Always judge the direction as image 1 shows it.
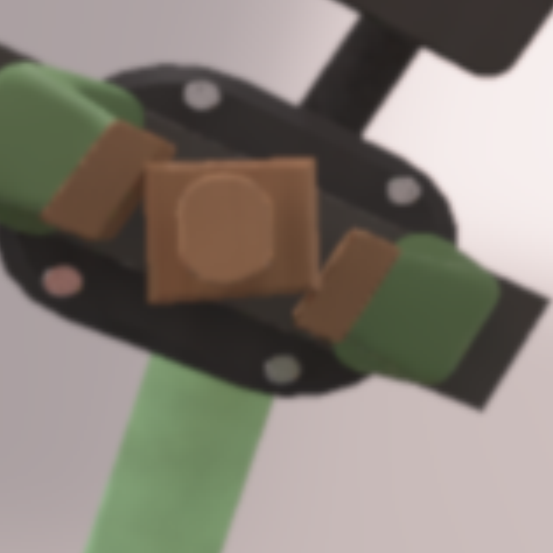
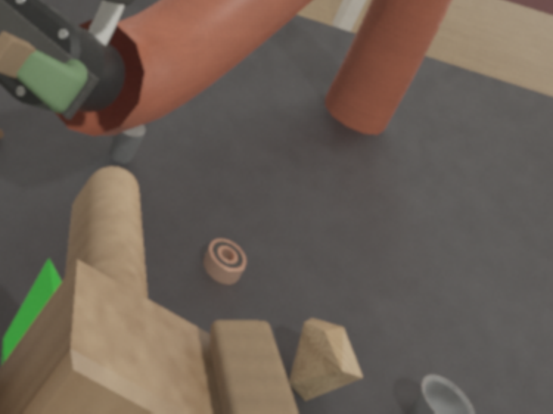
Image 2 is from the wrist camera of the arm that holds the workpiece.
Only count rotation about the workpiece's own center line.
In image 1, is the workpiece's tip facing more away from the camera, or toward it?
Toward

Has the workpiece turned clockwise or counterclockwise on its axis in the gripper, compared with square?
Counterclockwise
